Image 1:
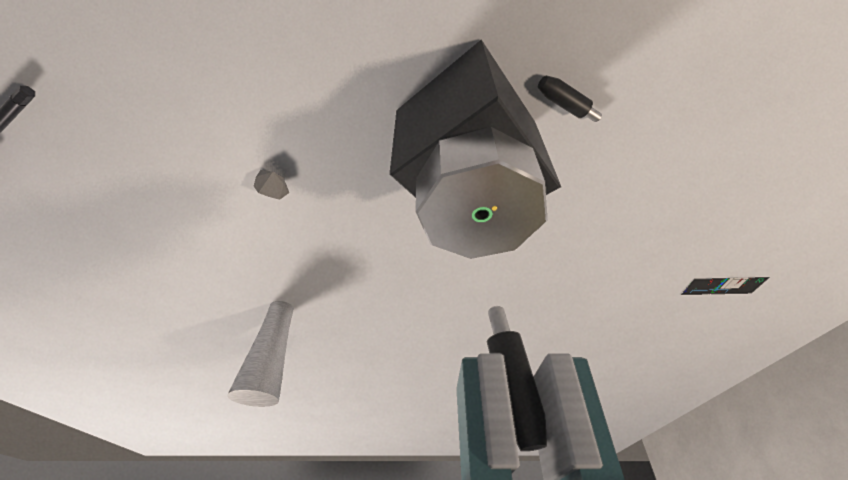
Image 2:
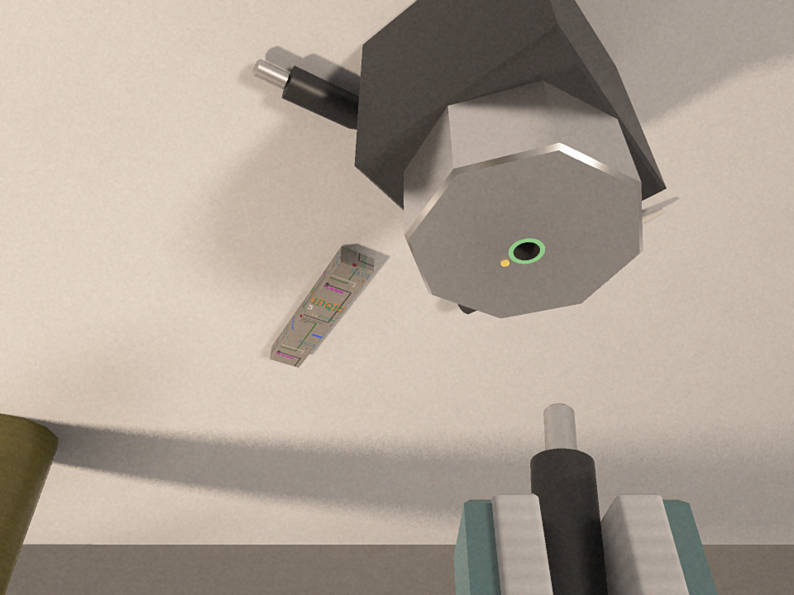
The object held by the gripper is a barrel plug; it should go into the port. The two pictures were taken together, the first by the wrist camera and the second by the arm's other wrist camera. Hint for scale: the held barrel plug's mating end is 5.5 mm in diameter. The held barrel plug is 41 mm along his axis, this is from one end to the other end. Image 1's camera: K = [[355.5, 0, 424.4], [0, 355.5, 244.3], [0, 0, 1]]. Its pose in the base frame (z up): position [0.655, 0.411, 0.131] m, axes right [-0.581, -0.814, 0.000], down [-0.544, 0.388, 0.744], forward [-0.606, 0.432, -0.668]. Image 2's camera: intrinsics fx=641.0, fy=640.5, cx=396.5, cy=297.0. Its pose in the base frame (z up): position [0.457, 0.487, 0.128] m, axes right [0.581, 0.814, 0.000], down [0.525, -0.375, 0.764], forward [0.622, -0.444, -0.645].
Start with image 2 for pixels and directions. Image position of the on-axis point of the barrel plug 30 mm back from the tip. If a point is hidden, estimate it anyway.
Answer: (569, 577)
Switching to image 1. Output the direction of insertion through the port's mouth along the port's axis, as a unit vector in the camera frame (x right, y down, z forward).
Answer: [0.00, -0.74, 0.67]
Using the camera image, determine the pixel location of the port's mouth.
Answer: (482, 214)
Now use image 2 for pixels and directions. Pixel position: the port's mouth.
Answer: (526, 251)
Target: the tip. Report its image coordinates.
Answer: (558, 408)
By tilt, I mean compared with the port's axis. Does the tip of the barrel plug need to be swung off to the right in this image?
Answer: No.
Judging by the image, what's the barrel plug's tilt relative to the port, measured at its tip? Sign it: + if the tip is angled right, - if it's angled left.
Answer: 6°
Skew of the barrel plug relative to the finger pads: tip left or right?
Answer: Right
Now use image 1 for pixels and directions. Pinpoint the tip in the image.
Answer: (495, 308)
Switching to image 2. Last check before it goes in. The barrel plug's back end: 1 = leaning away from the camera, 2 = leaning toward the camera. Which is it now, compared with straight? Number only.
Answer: 2
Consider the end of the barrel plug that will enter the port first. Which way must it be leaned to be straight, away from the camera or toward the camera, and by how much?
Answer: Toward the camera, 3°
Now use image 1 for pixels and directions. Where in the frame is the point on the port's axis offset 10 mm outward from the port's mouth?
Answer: (484, 232)
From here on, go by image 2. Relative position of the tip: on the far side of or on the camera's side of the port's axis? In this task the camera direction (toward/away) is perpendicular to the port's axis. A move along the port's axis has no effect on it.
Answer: Camera's side
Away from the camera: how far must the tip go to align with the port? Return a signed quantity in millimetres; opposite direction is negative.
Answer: 3
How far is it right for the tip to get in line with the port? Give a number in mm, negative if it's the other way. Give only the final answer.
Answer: -1
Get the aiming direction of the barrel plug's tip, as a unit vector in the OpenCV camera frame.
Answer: [0.11, -0.75, 0.65]
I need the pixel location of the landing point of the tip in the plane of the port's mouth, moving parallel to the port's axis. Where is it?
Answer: (527, 243)
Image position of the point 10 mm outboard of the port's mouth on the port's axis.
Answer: (532, 283)
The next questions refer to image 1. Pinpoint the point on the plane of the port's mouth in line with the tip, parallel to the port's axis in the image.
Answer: (481, 219)
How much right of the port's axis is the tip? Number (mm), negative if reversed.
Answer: 0
